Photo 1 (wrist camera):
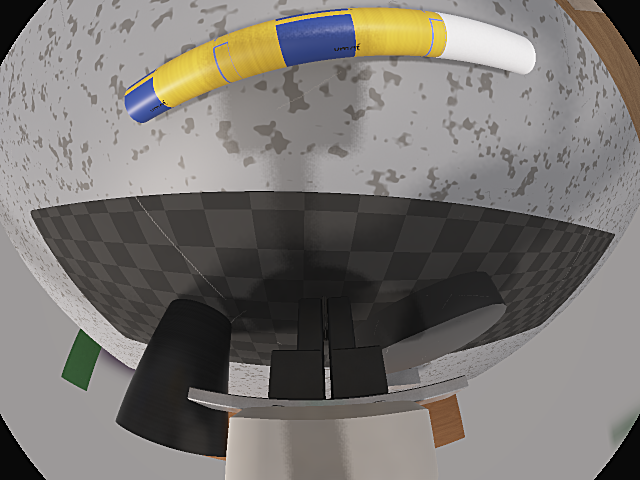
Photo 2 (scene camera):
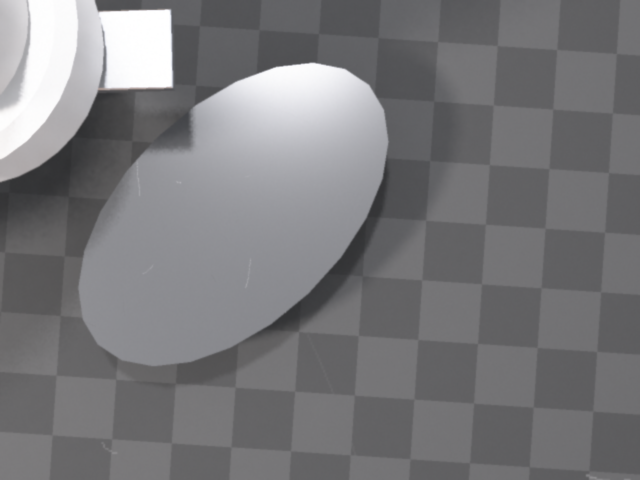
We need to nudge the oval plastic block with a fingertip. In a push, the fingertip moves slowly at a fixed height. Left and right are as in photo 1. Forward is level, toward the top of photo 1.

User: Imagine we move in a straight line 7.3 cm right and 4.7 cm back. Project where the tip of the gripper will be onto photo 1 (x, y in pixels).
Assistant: [419, 330]

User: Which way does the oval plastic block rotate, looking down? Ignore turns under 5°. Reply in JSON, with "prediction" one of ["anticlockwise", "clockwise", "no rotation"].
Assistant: {"prediction": "no rotation"}

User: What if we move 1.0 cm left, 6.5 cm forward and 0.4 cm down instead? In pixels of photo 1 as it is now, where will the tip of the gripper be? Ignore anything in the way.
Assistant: [297, 191]

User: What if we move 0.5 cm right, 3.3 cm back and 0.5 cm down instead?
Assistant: [330, 323]

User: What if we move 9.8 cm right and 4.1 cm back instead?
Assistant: [449, 322]

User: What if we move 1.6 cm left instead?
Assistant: [294, 303]

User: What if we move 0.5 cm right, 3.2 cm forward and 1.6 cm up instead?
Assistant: [338, 292]
